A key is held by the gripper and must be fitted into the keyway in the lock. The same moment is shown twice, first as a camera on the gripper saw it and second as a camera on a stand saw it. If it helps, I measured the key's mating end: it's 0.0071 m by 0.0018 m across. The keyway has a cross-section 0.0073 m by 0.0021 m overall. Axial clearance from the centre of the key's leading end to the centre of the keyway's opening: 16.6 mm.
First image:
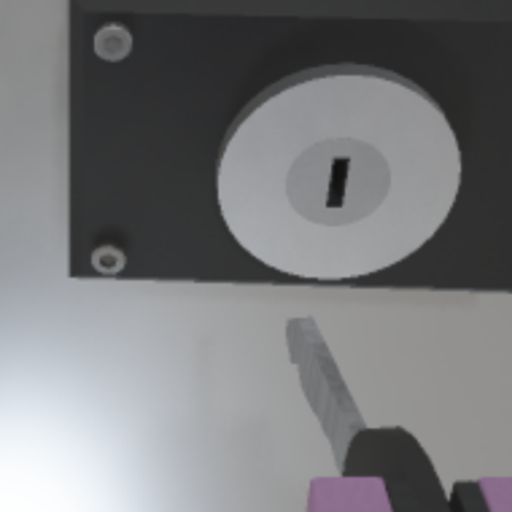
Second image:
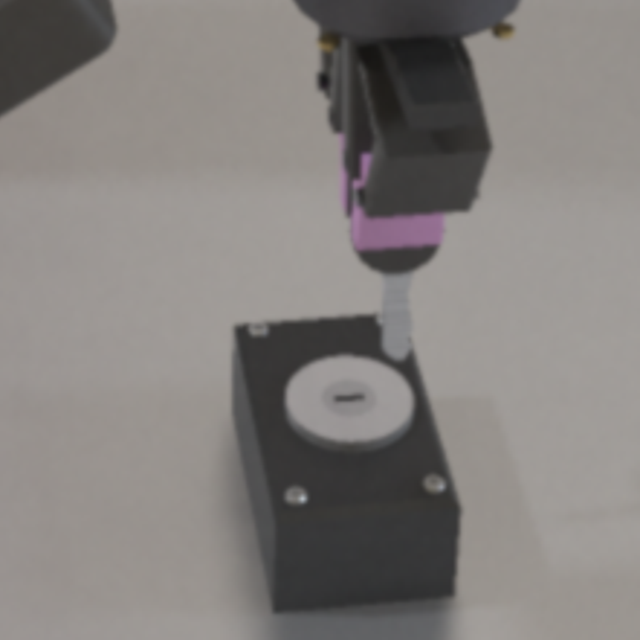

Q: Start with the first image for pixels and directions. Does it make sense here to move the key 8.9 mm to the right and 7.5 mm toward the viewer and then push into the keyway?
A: Not yet. Tilt the key's rear end 9.8° to the left, pivoting on its tip. Then make that move, and guide it straight in.
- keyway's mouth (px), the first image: (337, 182)
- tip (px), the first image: (293, 325)
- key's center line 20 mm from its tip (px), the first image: (350, 446)
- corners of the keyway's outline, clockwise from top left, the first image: (333, 157), (350, 157), (342, 207), (325, 207)
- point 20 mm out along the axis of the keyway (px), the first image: (364, 277)
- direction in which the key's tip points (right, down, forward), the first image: [-0.12, -0.51, 0.85]
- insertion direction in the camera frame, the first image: [0.05, -0.53, 0.85]
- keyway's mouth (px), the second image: (349, 398)
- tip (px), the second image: (398, 357)
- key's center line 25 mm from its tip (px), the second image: (397, 261)
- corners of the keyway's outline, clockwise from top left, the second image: (333, 396), (363, 394), (365, 400), (334, 402)
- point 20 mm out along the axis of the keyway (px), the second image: (352, 331)
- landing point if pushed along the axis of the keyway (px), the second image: (395, 412)
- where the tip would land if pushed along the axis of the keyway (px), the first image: (279, 245)
